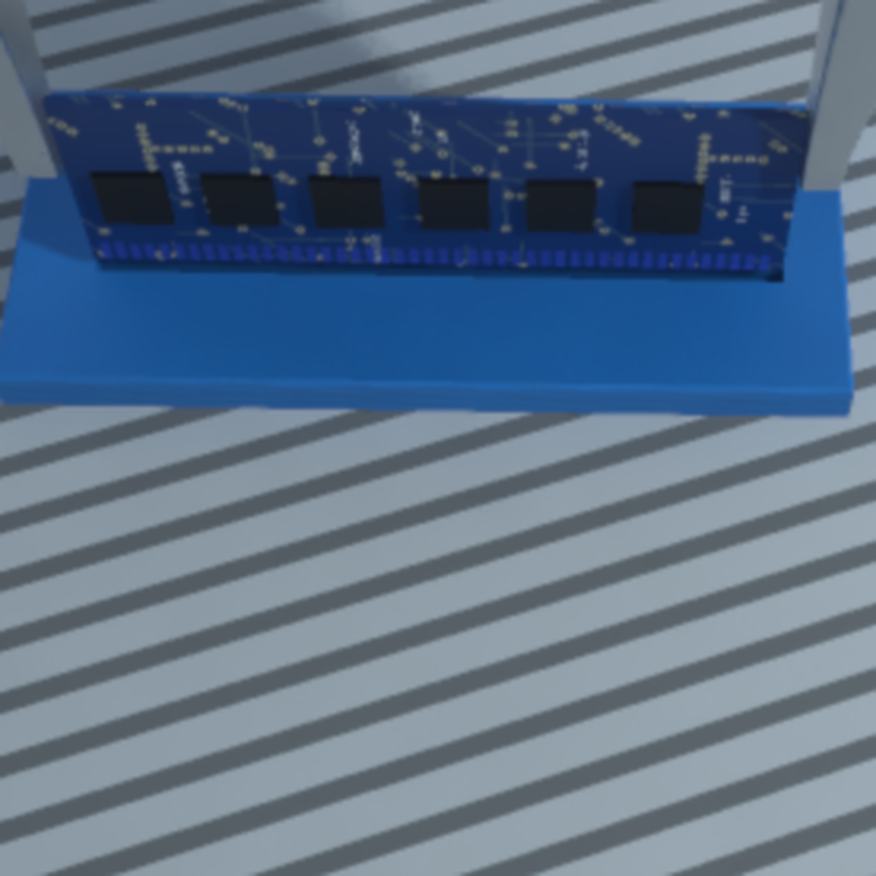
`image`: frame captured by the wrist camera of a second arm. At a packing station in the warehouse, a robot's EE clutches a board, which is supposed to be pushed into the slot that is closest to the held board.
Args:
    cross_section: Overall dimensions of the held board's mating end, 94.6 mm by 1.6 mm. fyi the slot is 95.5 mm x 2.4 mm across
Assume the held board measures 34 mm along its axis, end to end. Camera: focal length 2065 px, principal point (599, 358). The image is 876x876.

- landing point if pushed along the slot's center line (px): (440, 269)
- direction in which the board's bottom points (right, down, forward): [-0.02, 0.52, 0.86]
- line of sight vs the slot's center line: 33.5°
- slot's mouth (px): (440, 269)
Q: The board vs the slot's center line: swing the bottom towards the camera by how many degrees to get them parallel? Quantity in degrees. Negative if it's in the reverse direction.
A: -0.1
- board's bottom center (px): (439, 260)
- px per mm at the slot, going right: 7.2
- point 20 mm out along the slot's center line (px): (433, 184)
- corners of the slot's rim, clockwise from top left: (108, 256), (771, 267), (771, 281), (106, 270)
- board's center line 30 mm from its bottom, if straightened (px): (428, 128)
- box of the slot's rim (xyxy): [106, 256, 771, 281]
